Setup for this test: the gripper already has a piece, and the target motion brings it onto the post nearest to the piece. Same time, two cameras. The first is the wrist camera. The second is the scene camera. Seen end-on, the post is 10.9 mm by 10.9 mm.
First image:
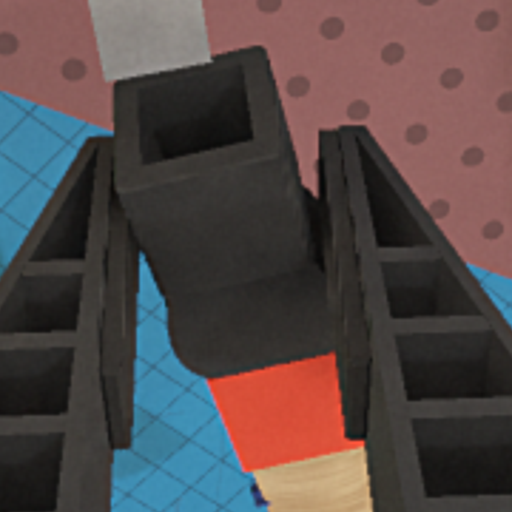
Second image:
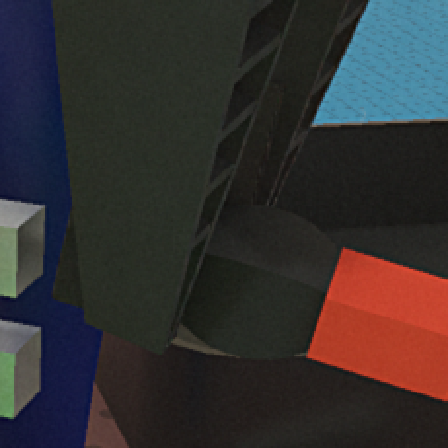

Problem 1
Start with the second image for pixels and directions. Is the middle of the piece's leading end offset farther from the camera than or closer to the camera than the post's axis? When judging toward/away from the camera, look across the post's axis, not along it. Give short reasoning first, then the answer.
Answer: The second image: leading end at [76, 225], post at [30, 251]
The first image: leading end at [193, 113], post at [154, 47]
Let g be the gap along the axis, d the offset away from the second image's camera, and s the offset downward in the second image
s ≈ -4.9 mm
In the second image it looks 6.3 mm out along the axis: 0.94 g + 0.35 d = 6.3
In the first image it looks 2.7 mm across the axis (right is positive): 0.93 d - 0.36 s = 2.7
Solving: g = 6.3 mm, d = 1.0 mm
So: Farther
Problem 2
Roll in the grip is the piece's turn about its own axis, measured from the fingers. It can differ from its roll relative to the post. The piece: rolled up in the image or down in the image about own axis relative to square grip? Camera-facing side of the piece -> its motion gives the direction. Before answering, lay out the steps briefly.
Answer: Across its leading end, its midline runs from [65, 275] to [89, 173]
Square in the fingers, that would run from [66, 273] to [88, 175]
So it's rolled about 4° up in the image
So: Up
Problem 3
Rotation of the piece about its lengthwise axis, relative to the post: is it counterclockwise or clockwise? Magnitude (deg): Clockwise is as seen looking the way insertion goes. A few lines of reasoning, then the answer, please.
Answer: Across its leading end, its midline runs from [65, 275] to [89, 173]
Matched to the post, that would run from [63, 277] to [90, 171]
So it's rolled about 5° counterclockwise
So: 5 degrees counterclockwise
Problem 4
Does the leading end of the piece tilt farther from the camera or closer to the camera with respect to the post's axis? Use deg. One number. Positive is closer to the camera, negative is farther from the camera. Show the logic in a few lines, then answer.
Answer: If it were straight, the piece would be seen about 71° from end-on
It's seen about 82° from end-on
Its tail end leans 82 - 71 = 11° farther from the camera, so its leading end points closer to the camera
So: 11
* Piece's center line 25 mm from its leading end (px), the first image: [245, 264]
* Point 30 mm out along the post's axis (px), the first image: [196, 274]
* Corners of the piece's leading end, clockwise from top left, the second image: [103, 150], [79, 251], [49, 301], [73, 197]
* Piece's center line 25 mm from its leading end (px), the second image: [237, 275]
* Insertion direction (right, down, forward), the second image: [-0.90, -0.20, 0.38]
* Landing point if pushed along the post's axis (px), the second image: [37, 219]
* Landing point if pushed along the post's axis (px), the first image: [183, 61]
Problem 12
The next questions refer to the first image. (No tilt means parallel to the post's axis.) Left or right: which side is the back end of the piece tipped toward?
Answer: Right
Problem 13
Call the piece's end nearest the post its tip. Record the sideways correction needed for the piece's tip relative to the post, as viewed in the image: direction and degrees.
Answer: Right, 7°
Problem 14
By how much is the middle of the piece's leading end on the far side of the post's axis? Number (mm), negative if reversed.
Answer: -4.1
